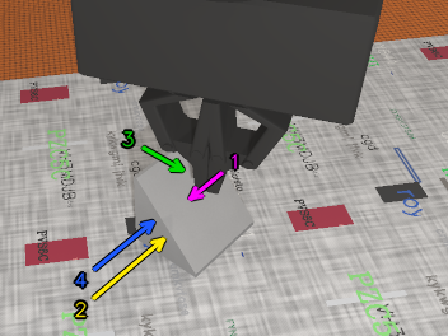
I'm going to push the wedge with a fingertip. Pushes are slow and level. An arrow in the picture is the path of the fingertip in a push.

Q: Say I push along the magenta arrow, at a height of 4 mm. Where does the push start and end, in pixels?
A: From [221, 173] to [190, 198]

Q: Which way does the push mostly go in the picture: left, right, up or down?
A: left

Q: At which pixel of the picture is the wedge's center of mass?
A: [187, 205]

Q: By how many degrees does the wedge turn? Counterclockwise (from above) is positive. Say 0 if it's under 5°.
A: 24
